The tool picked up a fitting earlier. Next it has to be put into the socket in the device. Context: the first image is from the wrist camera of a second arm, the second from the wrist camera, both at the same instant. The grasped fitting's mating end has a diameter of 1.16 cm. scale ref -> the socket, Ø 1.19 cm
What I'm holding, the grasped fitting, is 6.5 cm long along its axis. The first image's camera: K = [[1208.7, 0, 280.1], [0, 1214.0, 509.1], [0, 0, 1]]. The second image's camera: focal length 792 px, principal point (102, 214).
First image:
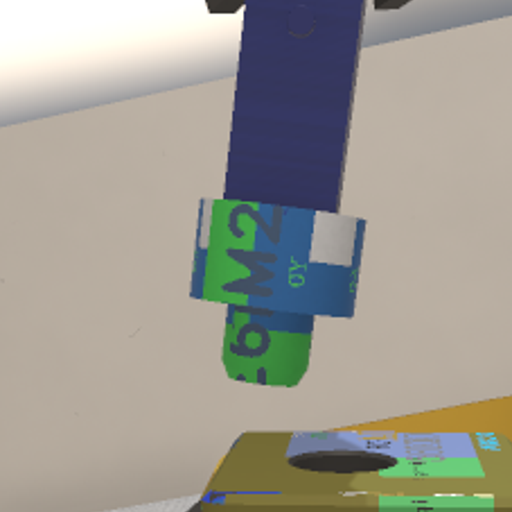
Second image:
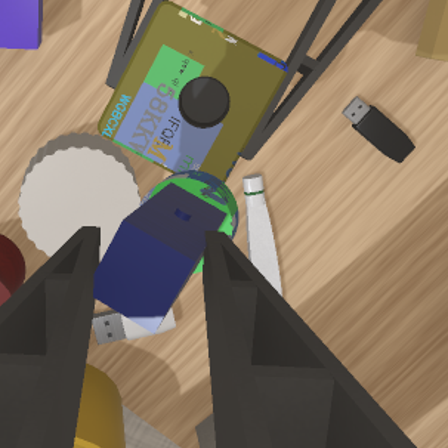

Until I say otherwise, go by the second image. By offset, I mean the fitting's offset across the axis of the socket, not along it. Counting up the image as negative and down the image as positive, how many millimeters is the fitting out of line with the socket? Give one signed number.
+25.6 mm
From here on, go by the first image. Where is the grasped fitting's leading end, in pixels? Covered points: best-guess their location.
(262, 381)
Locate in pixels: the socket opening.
(342, 461)
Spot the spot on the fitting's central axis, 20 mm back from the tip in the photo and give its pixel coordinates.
(281, 228)
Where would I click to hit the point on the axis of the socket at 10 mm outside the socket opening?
(343, 374)
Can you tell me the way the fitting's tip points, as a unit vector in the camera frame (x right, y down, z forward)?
[-0.12, 0.97, 0.20]
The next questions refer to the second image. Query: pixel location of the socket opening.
(203, 102)
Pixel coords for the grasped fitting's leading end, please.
(199, 208)
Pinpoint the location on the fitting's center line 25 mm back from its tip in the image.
(180, 229)
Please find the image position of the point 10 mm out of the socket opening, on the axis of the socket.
(203, 105)
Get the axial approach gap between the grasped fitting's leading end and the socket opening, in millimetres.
5.9 mm
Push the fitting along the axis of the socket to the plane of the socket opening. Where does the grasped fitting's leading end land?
(199, 203)
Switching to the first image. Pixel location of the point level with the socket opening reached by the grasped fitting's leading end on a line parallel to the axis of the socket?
(263, 425)
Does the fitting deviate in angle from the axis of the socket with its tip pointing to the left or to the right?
Left
